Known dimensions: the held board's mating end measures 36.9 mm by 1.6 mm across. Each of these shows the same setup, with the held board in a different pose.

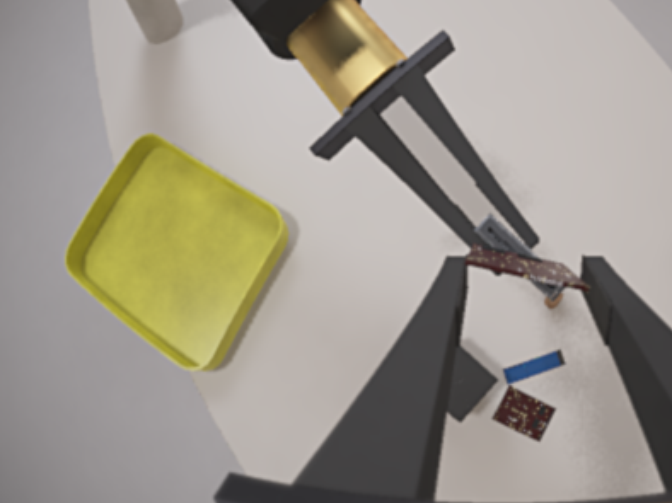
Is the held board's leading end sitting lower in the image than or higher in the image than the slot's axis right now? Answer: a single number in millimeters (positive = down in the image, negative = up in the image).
-2
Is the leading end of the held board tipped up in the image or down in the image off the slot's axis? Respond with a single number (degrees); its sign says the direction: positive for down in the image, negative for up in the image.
0
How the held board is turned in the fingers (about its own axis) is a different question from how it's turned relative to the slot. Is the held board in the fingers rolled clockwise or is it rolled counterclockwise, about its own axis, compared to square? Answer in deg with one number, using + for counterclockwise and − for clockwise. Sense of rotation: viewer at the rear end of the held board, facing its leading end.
-12

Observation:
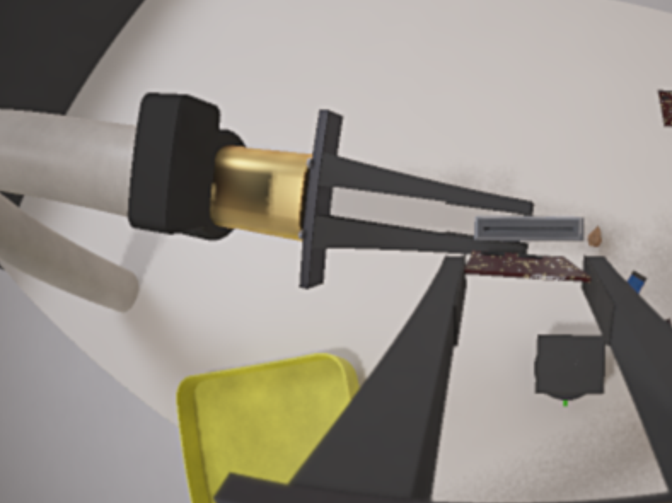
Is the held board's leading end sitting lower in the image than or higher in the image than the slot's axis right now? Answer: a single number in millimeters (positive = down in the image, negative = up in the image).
10
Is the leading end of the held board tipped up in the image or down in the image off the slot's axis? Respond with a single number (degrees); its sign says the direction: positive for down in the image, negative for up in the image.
0
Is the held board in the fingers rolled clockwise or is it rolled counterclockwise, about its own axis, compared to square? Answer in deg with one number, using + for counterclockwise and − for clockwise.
-4

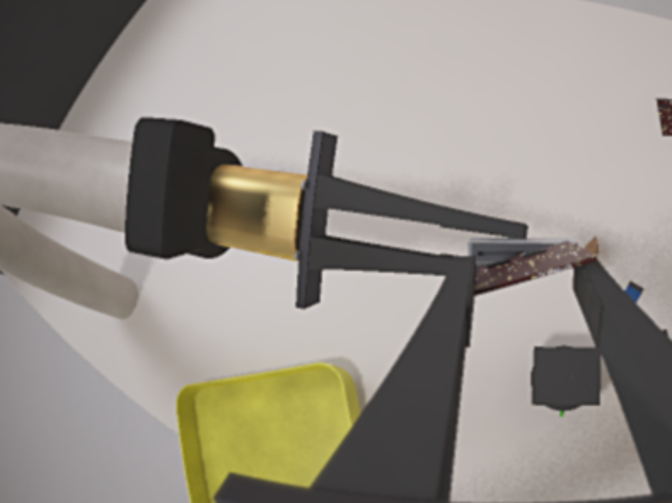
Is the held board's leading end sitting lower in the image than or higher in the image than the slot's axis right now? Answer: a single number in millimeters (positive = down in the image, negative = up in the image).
0
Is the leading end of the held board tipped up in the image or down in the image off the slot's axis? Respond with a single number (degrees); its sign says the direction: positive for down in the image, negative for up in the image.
0
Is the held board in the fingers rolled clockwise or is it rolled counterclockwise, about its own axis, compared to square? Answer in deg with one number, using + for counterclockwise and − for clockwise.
17

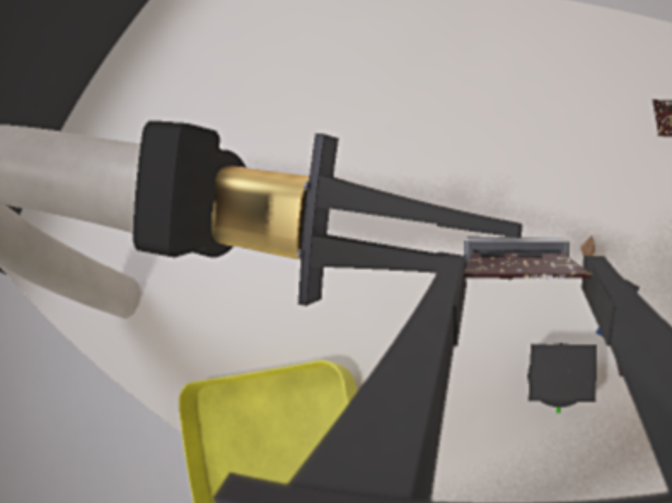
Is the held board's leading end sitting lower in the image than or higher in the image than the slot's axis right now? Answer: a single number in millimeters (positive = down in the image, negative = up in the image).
0
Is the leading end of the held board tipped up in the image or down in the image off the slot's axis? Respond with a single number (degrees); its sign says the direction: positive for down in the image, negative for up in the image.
0
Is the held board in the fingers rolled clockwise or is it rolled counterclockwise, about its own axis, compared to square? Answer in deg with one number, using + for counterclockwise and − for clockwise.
0

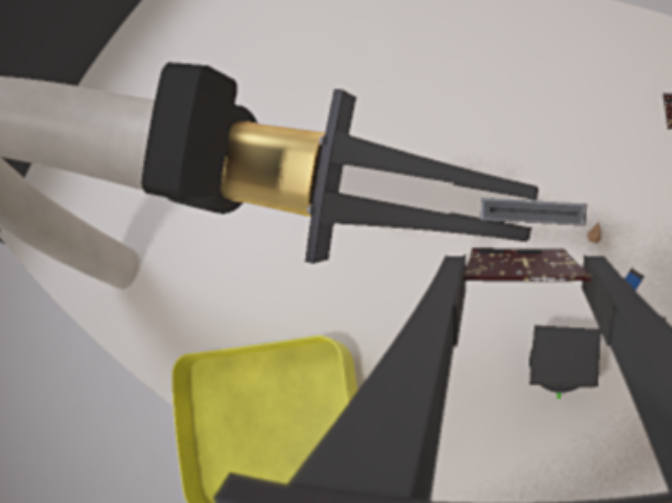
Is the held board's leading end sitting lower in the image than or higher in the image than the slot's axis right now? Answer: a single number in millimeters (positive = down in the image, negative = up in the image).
15
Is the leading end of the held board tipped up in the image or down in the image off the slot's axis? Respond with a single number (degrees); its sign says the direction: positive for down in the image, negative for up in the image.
-3
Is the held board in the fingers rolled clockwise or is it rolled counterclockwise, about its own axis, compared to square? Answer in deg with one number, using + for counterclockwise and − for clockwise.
0

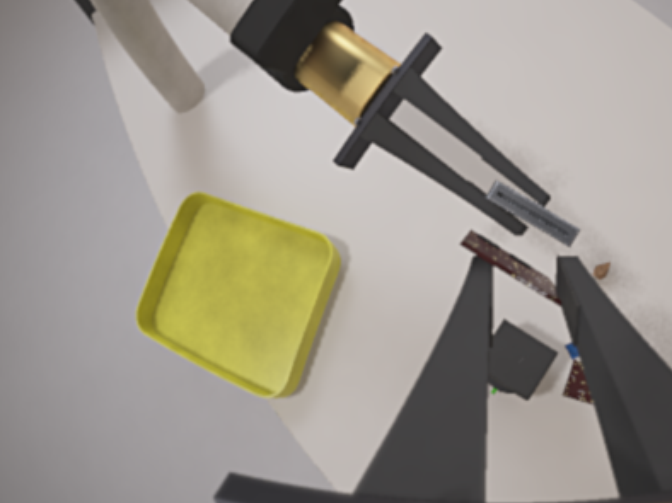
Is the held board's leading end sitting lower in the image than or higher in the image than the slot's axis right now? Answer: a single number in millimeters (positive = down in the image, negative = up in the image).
16
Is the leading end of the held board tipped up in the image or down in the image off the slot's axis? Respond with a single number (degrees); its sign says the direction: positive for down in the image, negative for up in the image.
0
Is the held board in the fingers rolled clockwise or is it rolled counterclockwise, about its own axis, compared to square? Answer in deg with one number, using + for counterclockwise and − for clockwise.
-32
